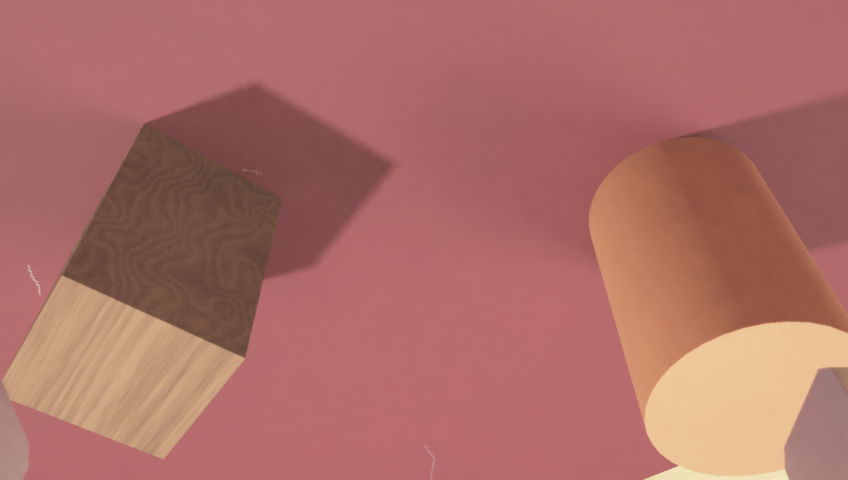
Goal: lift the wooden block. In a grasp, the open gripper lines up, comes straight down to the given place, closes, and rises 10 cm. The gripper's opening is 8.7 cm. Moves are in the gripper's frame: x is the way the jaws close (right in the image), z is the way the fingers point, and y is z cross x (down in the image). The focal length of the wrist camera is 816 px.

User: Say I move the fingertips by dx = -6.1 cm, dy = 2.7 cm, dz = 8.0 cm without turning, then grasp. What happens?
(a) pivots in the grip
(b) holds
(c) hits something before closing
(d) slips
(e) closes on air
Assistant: d

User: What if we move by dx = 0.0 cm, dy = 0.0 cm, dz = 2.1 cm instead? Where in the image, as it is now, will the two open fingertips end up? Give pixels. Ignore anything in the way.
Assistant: (77, 279) and (739, 284)

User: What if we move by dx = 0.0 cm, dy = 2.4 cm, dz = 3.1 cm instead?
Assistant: (133, 358) and (683, 361)
